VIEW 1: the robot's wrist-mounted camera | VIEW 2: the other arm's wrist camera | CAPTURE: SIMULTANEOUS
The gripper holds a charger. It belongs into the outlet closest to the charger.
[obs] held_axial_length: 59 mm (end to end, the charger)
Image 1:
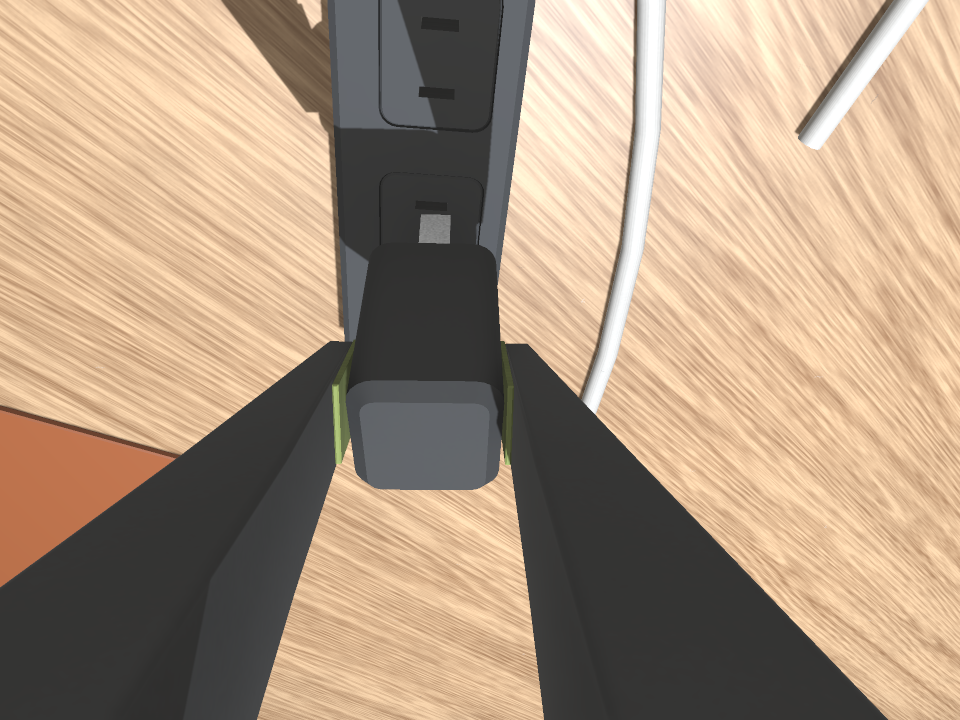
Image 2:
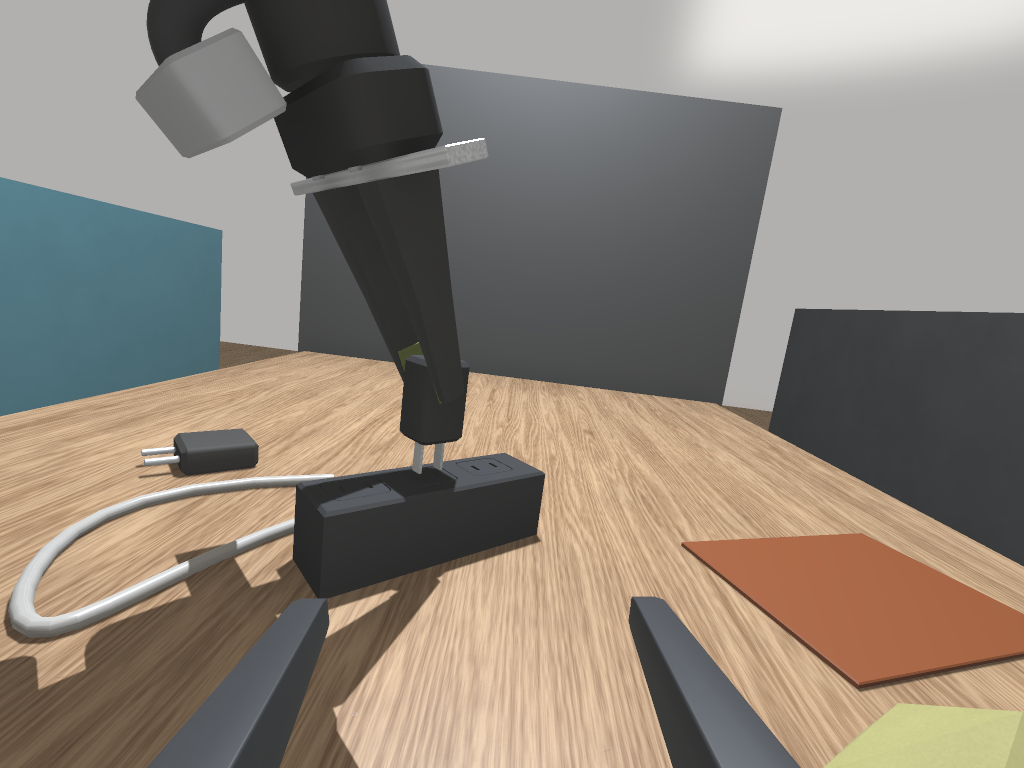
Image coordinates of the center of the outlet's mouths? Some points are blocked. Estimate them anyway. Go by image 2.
(426, 475)
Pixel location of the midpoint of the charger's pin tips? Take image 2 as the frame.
(427, 470)
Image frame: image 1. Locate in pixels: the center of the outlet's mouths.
(429, 230)
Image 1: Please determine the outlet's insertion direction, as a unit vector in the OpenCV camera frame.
[-0.02, -0.68, 0.74]
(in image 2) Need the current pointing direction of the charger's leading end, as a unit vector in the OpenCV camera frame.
[-0.12, 0.98, 0.17]
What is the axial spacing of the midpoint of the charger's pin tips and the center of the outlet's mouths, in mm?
2.3 mm
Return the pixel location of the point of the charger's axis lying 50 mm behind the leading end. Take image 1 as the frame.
(427, 407)
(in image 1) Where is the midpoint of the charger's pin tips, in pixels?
(436, 241)
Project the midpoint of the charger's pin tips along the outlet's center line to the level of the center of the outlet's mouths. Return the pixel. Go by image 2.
(426, 474)
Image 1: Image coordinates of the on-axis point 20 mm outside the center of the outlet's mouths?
(426, 285)
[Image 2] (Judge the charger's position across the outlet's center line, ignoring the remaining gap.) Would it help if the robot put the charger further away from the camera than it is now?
No
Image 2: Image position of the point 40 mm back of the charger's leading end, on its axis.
(434, 395)
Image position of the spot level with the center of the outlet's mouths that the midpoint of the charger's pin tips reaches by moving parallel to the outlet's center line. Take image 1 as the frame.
(436, 235)
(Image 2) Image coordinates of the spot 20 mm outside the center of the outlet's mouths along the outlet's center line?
(429, 438)
